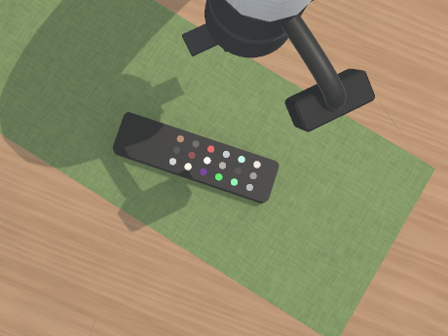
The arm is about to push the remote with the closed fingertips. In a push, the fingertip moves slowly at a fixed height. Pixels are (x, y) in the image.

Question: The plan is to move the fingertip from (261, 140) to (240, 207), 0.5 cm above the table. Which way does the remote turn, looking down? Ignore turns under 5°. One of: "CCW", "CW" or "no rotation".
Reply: CW
